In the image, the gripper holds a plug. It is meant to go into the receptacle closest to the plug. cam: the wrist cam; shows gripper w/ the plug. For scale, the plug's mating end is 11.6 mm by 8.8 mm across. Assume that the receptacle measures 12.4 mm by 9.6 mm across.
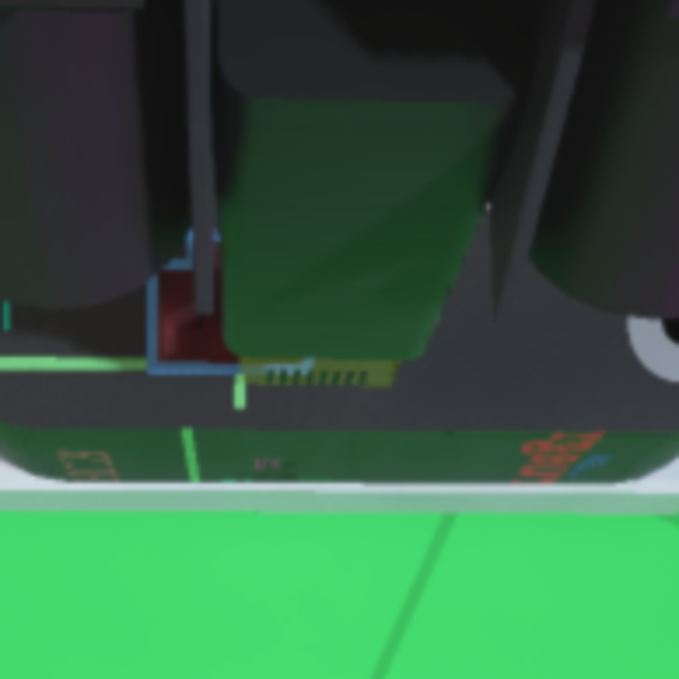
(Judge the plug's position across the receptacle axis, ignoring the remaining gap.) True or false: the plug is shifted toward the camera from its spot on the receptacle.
True
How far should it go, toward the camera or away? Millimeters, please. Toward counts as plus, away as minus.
-4.9 mm
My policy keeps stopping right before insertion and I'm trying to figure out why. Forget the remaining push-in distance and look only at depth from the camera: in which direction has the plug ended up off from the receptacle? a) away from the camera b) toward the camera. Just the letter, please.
b
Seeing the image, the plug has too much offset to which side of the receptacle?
The right
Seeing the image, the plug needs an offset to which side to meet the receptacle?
The left
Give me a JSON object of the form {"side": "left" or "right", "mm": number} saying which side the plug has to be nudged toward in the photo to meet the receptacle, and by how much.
{"side": "left", "mm": 6.9}
